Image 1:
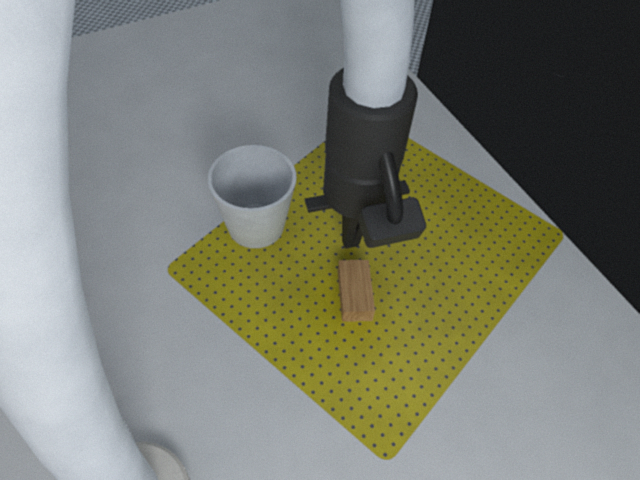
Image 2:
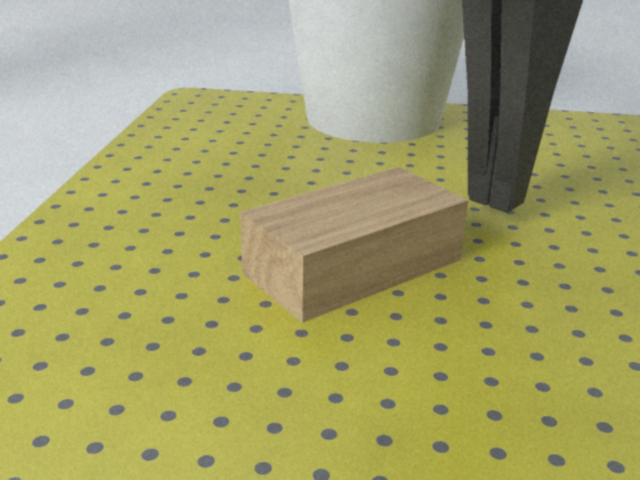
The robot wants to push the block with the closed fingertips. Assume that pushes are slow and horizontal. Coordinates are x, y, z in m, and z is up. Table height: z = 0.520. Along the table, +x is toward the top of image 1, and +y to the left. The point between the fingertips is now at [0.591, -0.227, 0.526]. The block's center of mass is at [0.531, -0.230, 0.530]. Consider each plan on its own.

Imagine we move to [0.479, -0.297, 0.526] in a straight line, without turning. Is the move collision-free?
No.

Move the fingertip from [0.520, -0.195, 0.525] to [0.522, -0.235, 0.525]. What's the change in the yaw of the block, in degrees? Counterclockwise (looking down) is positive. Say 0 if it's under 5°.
36

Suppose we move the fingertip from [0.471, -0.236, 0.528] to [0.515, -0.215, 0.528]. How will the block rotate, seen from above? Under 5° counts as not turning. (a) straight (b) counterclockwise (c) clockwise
c
